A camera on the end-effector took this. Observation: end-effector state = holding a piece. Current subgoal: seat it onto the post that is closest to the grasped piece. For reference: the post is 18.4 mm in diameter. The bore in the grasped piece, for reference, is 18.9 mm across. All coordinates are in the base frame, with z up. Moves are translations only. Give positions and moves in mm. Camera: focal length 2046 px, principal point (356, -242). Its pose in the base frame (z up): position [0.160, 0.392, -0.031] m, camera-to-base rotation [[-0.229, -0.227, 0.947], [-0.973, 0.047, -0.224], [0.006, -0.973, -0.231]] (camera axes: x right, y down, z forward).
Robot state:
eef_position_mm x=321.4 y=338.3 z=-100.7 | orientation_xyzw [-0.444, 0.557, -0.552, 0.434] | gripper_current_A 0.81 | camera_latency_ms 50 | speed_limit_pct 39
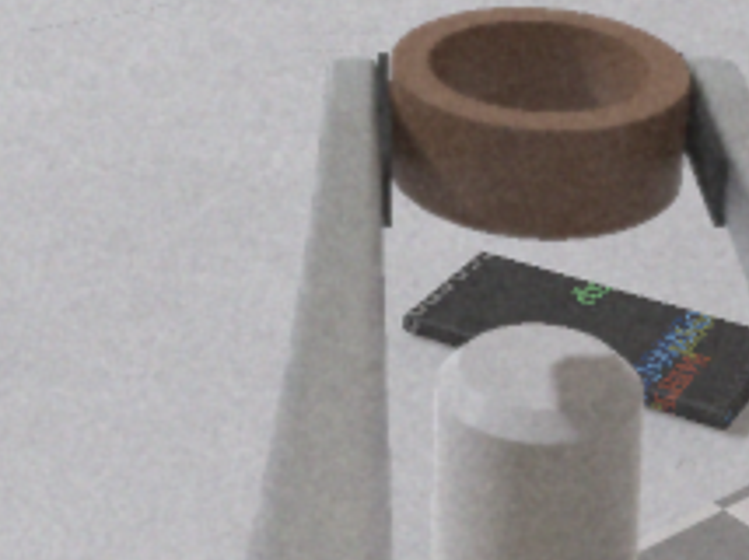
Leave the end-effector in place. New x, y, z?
x=321.4 y=338.3 z=-100.7
